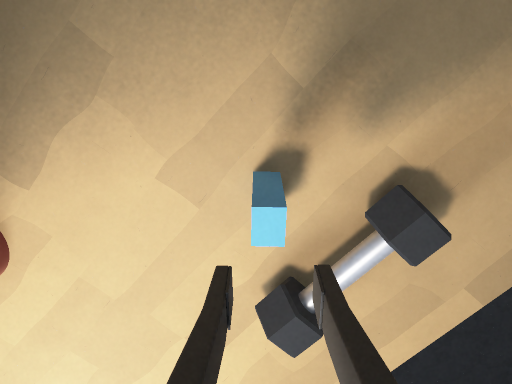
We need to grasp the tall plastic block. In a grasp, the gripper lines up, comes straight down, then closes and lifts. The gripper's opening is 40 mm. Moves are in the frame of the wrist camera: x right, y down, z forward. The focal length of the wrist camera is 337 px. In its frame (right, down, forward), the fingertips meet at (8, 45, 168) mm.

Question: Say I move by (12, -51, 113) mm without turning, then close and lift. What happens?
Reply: A finger hits the tall plastic block on the way in.

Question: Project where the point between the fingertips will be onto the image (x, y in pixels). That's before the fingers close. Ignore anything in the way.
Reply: (279, 185)

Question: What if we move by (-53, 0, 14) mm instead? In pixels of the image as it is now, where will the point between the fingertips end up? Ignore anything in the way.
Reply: (173, 275)

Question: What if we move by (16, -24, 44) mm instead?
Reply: (295, 225)

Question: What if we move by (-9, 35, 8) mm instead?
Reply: (254, 344)
